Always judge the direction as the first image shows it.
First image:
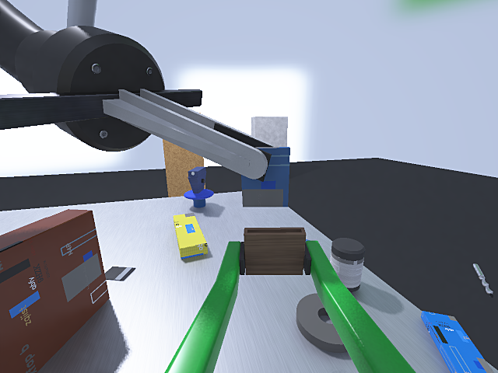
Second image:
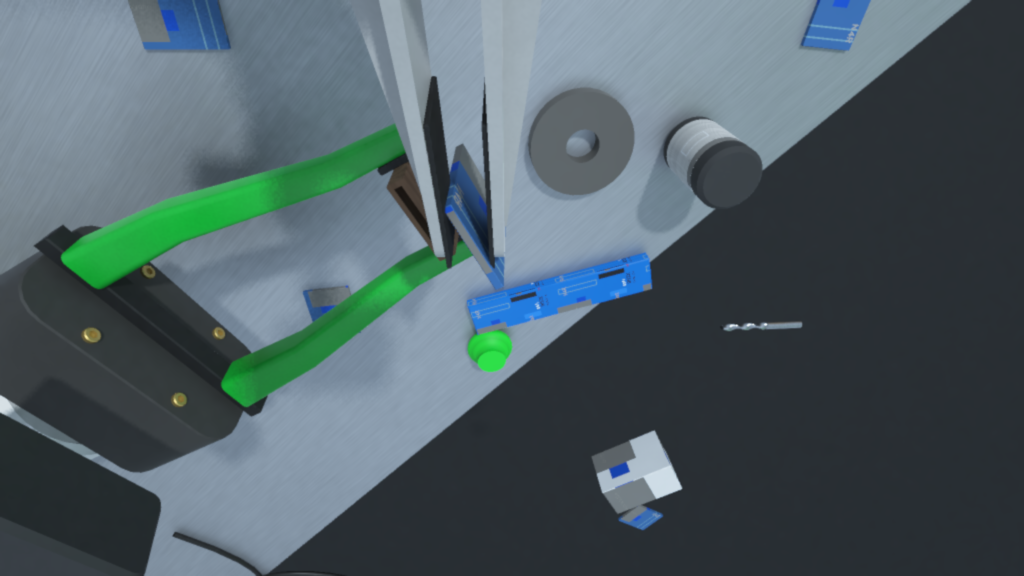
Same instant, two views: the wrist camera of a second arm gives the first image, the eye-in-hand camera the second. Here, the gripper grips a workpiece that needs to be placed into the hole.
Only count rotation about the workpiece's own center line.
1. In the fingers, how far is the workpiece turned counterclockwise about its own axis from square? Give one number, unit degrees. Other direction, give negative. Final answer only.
26.3
